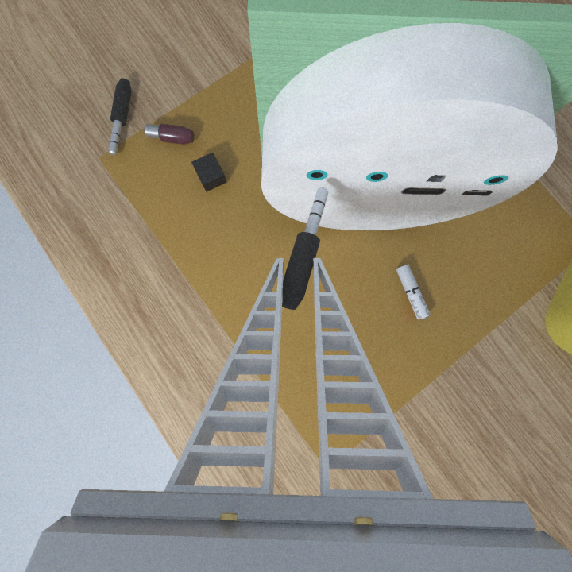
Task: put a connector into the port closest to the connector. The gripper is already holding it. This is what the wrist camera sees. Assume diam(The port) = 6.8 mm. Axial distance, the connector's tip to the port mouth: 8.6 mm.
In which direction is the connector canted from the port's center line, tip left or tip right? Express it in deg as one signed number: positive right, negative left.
14
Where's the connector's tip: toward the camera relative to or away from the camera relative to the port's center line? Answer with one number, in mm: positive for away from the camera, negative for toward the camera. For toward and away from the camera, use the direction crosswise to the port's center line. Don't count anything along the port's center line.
-0.1
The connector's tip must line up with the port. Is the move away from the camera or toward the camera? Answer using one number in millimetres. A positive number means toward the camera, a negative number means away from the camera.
-0.1
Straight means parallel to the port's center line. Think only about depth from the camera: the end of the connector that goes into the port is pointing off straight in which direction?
Away from the camera
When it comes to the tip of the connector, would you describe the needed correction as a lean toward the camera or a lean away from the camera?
Toward
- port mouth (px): (316, 175)
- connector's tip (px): (323, 189)
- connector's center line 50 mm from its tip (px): (298, 273)
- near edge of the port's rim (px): (316, 172)
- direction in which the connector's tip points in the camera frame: [0.28, -0.91, 0.30]
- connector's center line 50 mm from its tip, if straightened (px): (323, 281)
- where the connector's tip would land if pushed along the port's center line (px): (323, 174)
